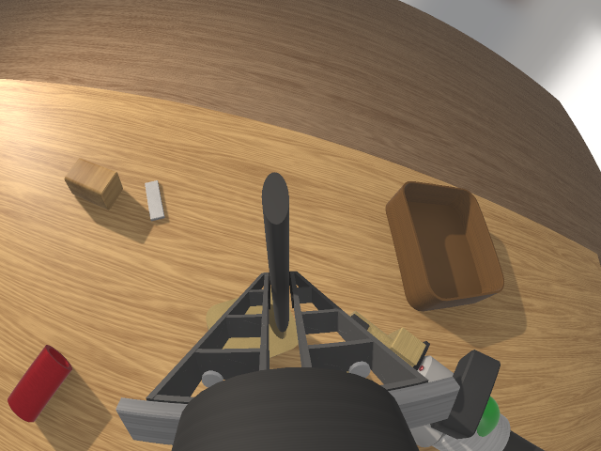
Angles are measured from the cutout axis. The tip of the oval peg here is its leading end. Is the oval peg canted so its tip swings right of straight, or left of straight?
Right

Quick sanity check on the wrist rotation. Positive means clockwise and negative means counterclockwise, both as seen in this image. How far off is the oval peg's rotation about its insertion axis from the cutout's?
20°

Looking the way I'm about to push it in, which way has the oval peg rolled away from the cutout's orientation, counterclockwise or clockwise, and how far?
Clockwise, 20°.

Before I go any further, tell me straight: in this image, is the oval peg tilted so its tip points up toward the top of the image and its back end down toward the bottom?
No

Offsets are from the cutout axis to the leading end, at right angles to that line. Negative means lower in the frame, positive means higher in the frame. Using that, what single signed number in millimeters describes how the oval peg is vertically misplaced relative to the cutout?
+1.4 mm
